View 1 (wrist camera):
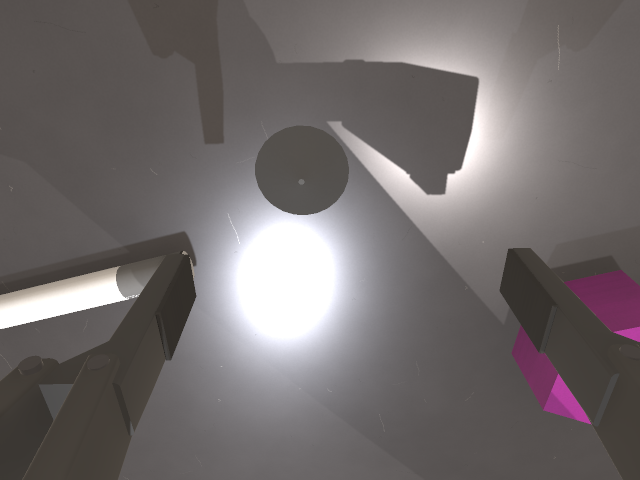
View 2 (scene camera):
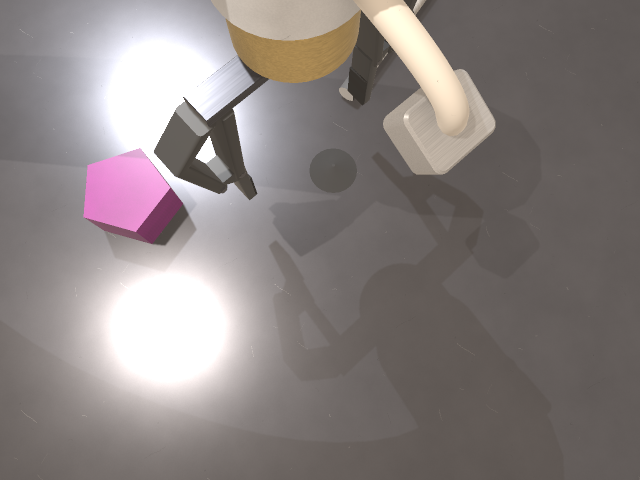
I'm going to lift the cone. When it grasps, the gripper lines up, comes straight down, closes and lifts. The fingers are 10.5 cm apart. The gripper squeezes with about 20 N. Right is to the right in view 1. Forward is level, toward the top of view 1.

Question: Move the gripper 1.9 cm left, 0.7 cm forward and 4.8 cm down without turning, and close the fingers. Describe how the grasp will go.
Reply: It slips out of the fingers as they lift.
